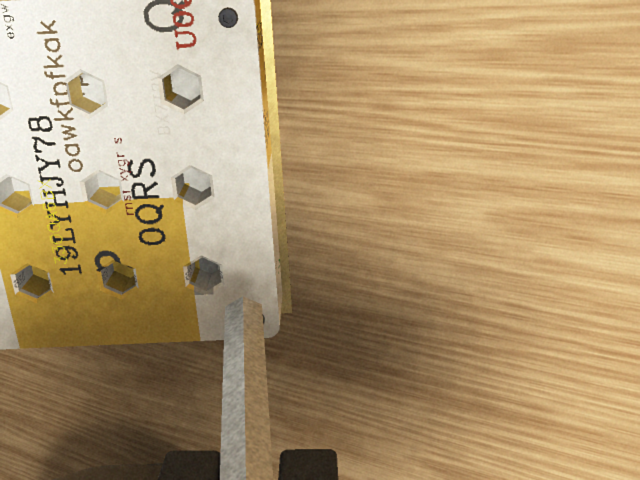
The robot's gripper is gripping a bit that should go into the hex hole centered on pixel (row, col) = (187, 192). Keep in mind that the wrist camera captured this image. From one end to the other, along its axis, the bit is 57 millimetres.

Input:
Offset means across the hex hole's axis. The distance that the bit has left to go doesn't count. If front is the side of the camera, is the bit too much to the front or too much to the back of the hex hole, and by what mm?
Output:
Too much to the back, 12.6 mm.

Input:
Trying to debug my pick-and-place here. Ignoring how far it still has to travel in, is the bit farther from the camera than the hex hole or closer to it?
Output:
Farther

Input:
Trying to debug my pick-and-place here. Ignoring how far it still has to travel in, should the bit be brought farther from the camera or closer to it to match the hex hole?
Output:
Closer

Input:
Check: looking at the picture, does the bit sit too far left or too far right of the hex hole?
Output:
Too far right

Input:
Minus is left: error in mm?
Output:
18.4 mm

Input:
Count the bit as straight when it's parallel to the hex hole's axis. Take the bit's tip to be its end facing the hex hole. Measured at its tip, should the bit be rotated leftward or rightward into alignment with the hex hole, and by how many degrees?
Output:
Rightward, 6°
